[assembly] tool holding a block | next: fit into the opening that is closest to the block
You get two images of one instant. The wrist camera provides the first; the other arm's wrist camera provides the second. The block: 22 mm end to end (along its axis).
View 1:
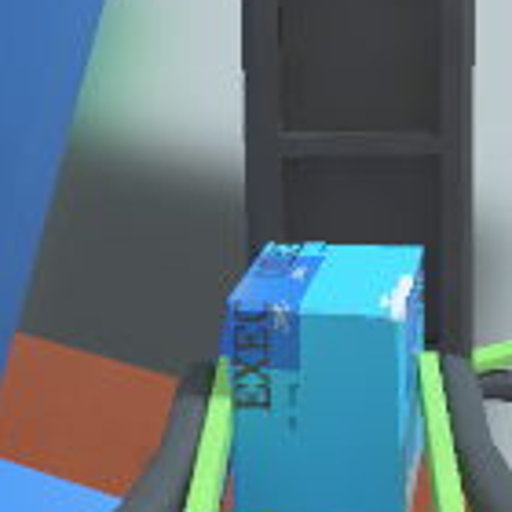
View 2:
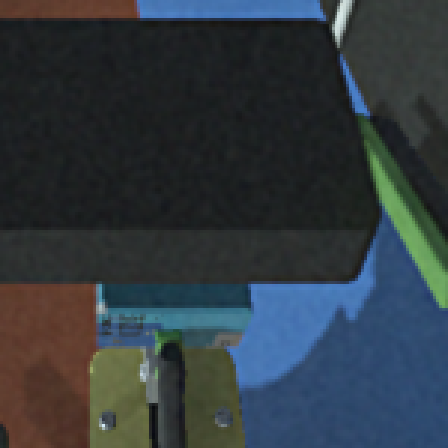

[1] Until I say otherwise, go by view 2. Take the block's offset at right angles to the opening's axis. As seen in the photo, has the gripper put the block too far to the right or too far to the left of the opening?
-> It has put it too far to the right.
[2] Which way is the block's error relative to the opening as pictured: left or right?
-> Right
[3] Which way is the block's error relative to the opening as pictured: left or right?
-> Right
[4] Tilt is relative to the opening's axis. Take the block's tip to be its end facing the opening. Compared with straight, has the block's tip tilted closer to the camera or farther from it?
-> Closer to the camera.
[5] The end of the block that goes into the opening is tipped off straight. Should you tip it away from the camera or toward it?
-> away
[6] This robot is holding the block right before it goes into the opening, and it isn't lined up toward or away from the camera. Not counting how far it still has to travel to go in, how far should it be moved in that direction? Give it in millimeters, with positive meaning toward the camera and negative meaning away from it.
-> +3 mm
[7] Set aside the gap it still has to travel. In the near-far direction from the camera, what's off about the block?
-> It's too far from the camera.
